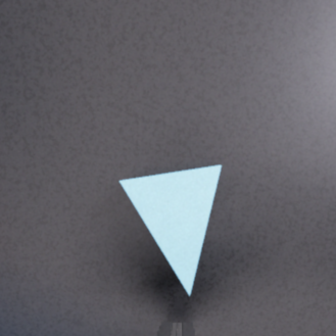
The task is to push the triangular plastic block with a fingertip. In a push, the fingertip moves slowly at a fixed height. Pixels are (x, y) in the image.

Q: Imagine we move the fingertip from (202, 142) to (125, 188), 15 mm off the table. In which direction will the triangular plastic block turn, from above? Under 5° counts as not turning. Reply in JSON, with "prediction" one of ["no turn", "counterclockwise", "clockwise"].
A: {"prediction": "counterclockwise"}
